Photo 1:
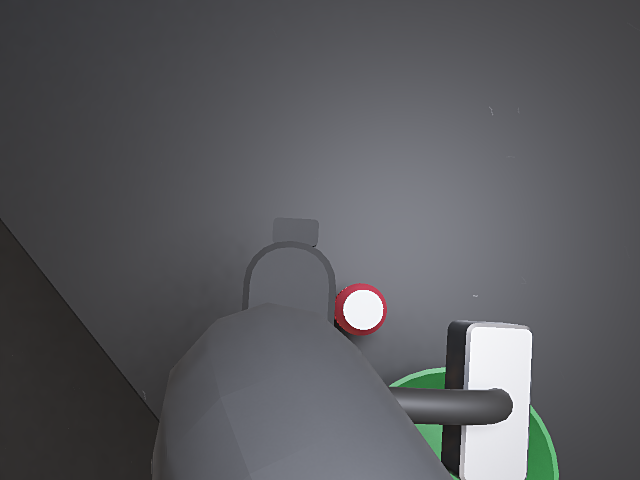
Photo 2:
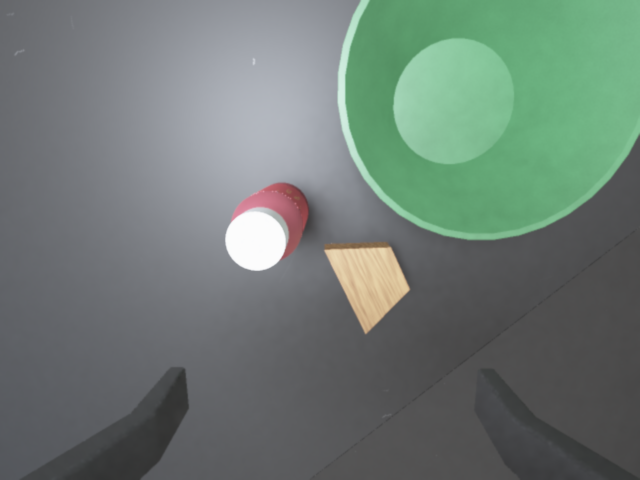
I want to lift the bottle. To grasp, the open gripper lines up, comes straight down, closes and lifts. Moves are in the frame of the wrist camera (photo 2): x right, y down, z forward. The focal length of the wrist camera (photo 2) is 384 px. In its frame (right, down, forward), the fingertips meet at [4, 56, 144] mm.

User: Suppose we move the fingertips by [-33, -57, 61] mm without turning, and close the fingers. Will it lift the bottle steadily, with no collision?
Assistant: Yes

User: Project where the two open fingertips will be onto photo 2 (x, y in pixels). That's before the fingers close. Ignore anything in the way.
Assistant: [165, 238] and [366, 238]
